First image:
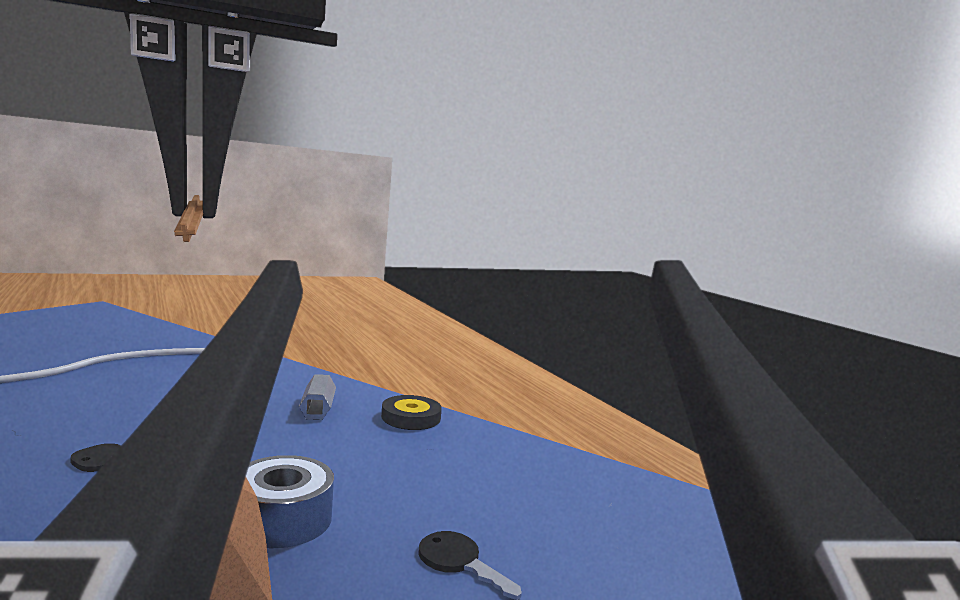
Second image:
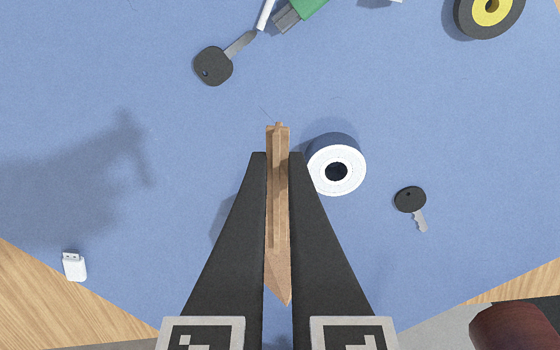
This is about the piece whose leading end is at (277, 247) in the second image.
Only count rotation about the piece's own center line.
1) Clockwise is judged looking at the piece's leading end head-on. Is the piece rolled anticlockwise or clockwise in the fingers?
Anticlockwise
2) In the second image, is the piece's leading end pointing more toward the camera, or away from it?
Away
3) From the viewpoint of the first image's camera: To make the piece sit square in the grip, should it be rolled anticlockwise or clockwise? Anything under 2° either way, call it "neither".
Clockwise
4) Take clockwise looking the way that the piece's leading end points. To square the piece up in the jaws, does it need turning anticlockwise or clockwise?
Anticlockwise
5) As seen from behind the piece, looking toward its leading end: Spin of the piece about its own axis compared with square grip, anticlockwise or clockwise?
Clockwise
